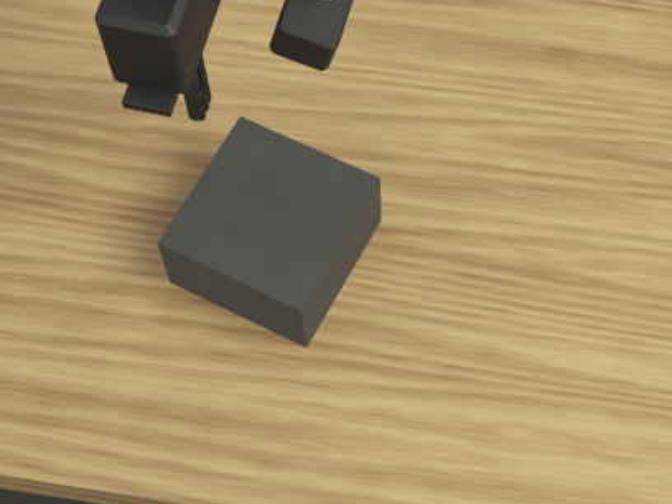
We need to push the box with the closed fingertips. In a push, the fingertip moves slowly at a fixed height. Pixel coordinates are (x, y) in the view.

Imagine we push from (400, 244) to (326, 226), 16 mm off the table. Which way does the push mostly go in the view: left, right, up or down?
left

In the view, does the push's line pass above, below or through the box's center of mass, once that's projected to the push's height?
Above it

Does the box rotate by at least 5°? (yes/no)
yes
